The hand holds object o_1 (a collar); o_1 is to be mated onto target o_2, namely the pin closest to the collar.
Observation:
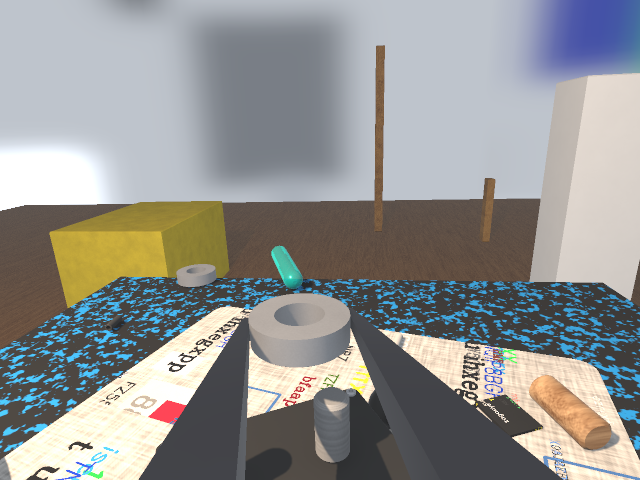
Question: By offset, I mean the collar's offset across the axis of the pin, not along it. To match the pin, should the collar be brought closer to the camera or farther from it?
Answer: Closer
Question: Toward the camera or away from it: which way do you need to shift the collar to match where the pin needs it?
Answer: Toward
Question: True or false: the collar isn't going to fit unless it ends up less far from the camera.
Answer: True
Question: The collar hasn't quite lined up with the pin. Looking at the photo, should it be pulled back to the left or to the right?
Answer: It should be pulled back to the right.
